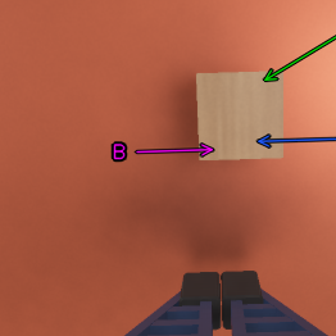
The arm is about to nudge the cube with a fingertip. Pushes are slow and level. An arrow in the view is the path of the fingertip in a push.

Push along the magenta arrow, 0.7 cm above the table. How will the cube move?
It slides, and turns counterclockwise by about 40° (seen from above).
